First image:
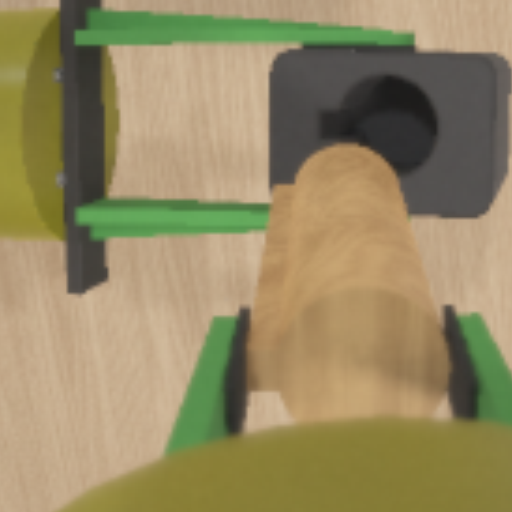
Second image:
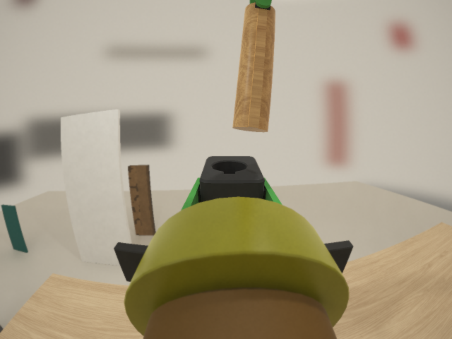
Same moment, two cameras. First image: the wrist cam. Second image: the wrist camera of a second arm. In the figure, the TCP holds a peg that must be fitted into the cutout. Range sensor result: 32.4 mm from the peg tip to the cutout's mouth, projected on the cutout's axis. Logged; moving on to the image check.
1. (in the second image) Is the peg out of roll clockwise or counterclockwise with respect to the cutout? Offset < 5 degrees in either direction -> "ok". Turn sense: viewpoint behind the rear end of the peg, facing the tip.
ok
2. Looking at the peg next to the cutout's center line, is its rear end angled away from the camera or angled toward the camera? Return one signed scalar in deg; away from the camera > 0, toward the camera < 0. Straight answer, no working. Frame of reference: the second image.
13
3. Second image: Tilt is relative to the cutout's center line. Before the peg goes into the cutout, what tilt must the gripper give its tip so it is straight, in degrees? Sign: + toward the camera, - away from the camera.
-13°
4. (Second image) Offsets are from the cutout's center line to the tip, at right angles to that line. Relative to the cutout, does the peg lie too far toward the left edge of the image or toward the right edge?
It lies too far toward the right edge.
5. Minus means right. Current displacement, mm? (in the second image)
-17.1 mm
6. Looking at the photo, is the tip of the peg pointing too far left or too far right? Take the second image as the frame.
It's pointing too far left.
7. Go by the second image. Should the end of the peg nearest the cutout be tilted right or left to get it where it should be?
right
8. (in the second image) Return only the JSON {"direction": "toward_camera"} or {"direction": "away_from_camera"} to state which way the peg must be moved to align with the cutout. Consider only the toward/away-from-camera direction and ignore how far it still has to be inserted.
{"direction": "away_from_camera"}
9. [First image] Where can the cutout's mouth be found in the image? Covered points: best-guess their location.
(385, 127)
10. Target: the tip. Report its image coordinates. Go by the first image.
(346, 197)
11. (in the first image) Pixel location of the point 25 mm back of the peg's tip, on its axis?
(348, 221)
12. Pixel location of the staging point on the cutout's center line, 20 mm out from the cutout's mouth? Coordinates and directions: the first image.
(373, 132)
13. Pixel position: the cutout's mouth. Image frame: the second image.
(229, 165)
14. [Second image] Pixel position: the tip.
(250, 129)
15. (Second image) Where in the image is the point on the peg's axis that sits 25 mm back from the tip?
(253, 100)
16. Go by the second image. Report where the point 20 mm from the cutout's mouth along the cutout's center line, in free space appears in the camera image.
(229, 143)
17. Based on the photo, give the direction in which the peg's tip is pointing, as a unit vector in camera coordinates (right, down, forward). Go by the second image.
[-0.10, 0.99, 0.11]
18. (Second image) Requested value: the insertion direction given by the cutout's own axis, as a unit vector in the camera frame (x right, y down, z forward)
[0.00, 0.94, 0.34]
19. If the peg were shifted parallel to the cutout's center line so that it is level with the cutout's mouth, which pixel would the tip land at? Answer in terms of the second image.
(249, 167)
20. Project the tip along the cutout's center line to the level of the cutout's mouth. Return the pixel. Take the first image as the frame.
(368, 183)
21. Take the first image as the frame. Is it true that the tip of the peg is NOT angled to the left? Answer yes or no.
no
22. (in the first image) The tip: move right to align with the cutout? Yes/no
Yes
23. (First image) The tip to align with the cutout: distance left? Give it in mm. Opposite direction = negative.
-5.1
